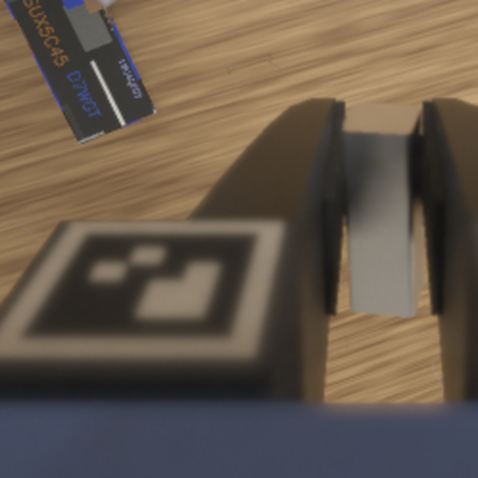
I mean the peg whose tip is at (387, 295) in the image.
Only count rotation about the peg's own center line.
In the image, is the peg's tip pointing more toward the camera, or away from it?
away
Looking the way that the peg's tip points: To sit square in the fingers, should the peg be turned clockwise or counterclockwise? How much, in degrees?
counterclockwise, 12°
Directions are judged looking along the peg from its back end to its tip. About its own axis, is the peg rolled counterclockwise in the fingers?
no
